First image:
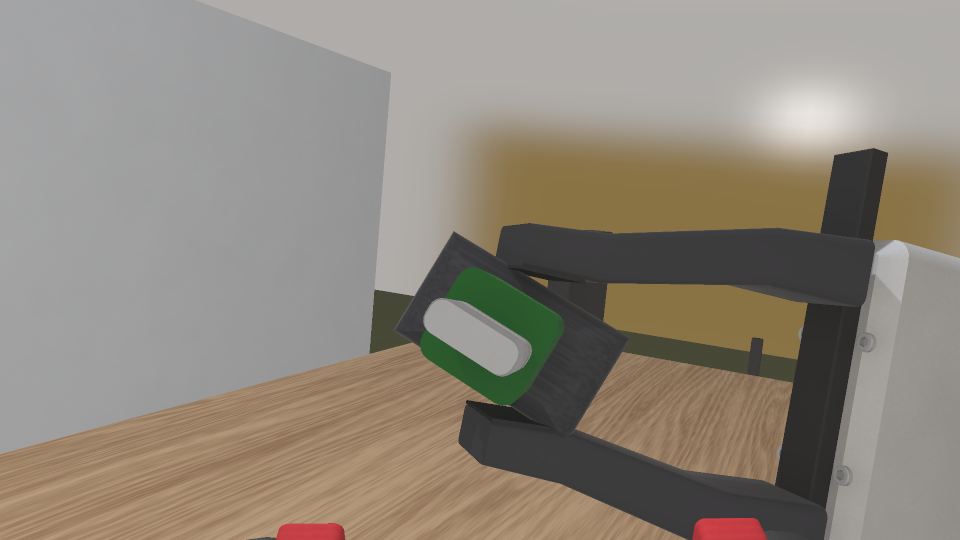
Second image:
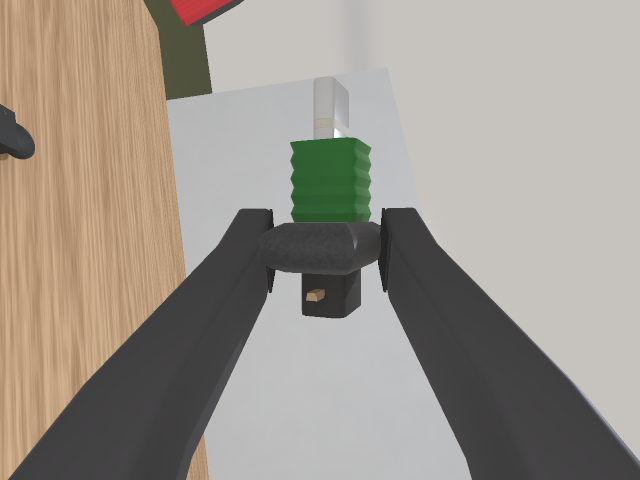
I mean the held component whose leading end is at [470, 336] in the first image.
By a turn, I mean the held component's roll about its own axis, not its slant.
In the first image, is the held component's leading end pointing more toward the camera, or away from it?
toward
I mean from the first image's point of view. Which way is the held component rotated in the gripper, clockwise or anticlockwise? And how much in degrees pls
clockwise, 20.0°
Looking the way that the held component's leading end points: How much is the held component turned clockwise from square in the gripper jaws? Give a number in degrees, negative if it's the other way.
-20.0
